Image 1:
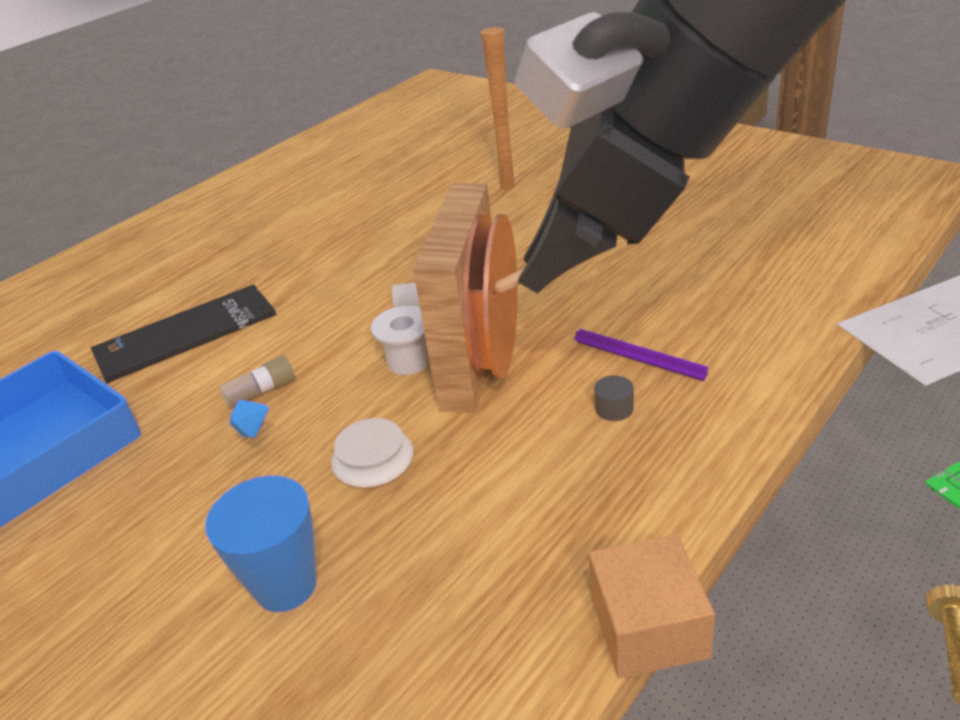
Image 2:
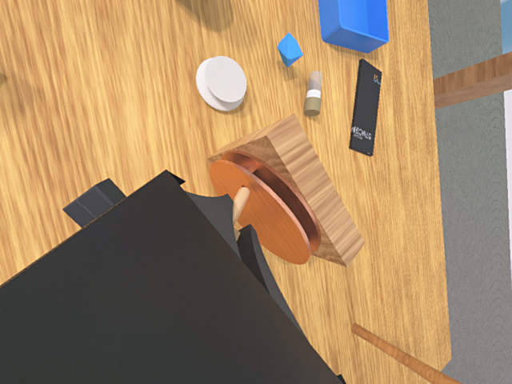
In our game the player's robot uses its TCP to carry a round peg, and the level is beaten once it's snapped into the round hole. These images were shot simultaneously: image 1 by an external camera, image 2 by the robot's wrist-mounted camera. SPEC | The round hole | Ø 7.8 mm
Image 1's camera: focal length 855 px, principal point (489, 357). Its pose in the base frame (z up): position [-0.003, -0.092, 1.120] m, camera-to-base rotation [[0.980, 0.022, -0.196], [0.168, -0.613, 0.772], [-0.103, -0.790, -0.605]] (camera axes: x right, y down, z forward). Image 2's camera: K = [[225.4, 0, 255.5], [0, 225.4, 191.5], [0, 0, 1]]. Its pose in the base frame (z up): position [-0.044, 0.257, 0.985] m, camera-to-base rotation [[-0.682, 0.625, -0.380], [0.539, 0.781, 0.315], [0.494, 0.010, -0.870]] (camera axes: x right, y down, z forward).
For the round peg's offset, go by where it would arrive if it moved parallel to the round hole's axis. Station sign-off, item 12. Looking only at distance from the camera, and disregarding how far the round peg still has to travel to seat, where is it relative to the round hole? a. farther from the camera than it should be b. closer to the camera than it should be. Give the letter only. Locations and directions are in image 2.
b
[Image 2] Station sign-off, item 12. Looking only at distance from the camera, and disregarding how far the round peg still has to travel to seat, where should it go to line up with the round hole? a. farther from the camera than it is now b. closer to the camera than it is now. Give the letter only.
a
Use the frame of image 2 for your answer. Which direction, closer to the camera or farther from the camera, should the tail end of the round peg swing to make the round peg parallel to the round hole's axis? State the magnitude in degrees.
farther, 21°
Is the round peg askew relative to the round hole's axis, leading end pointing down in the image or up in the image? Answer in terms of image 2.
up
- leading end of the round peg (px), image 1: (495, 289)
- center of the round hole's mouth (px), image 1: (494, 295)
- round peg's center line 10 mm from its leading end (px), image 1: (511, 281)
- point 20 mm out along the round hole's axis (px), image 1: (529, 295)
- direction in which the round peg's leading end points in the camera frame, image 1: [-0.87, 0.40, 0.30]
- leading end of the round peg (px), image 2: (246, 188)
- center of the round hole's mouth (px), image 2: (245, 189)
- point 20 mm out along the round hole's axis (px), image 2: (222, 210)
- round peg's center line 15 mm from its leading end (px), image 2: (236, 206)
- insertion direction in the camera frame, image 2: [0.68, -0.62, 0.38]
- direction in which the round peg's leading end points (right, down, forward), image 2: [0.33, -0.69, 0.65]
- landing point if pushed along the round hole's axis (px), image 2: (248, 187)
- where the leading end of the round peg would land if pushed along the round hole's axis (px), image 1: (492, 289)
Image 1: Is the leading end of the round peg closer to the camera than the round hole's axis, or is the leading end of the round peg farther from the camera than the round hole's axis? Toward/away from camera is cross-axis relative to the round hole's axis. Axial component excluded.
closer
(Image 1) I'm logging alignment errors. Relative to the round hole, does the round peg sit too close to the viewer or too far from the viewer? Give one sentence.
It sits too close to the viewer.
